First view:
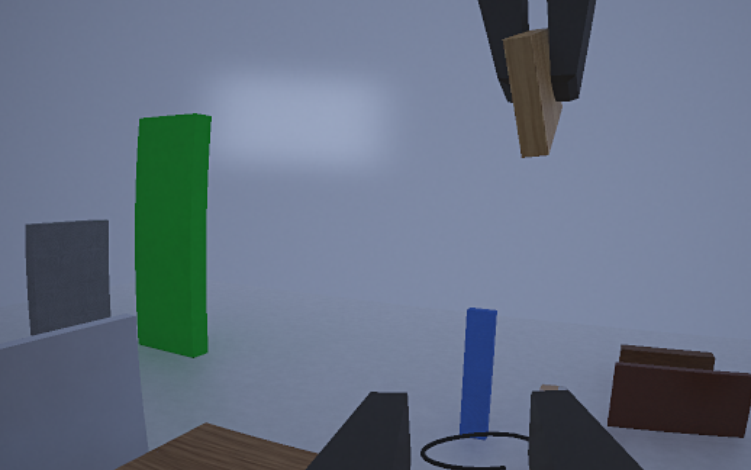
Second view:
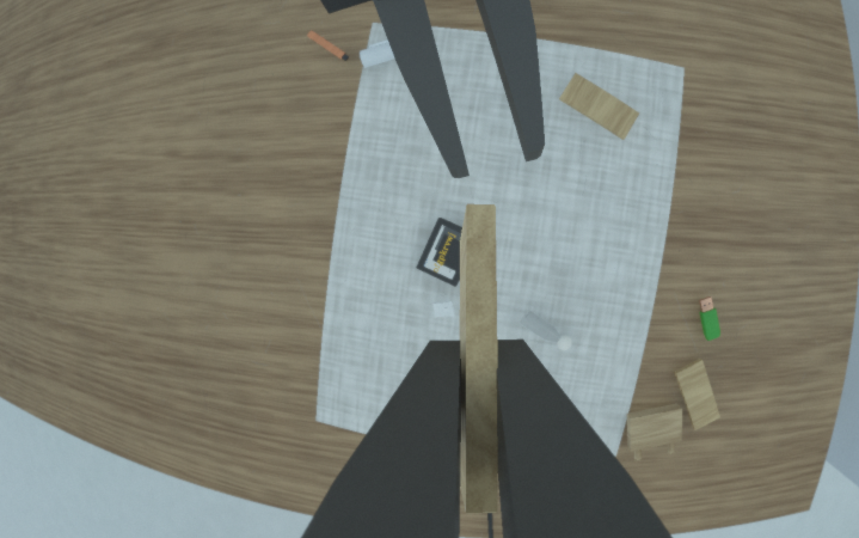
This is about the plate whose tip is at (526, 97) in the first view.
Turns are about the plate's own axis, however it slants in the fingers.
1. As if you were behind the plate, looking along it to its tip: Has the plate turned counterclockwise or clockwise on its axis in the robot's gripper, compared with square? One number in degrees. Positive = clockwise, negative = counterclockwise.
4
